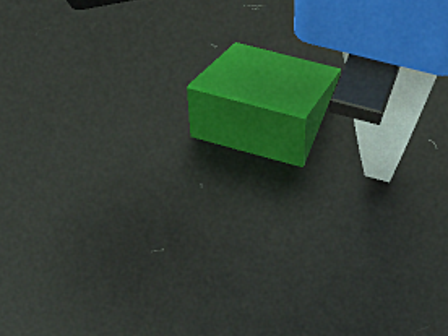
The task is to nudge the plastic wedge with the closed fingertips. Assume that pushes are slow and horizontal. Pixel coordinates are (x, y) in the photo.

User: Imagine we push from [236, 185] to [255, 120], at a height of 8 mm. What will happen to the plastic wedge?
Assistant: It slides along with almost no turn.
